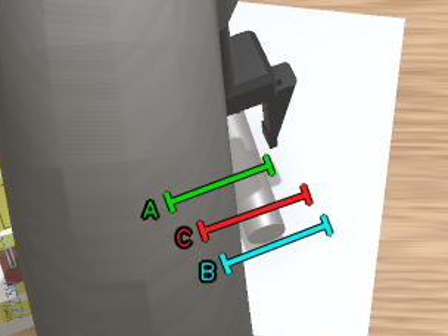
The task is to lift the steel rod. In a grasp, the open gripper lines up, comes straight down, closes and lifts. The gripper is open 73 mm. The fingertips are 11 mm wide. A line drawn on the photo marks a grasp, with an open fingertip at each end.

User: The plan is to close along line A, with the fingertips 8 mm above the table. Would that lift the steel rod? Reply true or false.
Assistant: true
